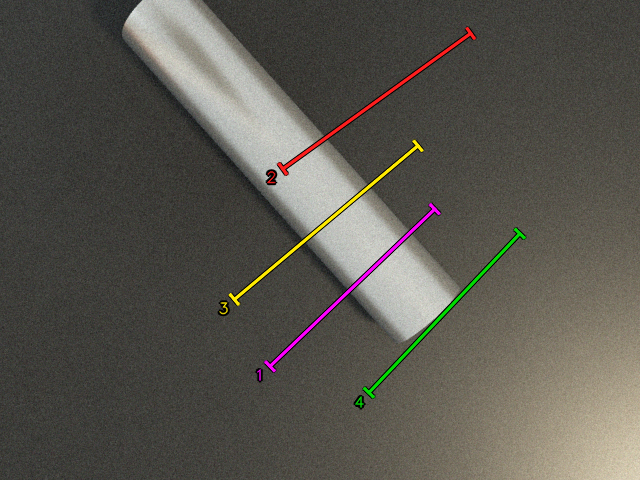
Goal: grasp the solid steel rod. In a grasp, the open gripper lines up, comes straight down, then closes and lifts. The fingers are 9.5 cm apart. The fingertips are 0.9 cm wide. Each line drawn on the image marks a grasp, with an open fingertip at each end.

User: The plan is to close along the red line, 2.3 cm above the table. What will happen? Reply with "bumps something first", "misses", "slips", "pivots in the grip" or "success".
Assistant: bumps something first
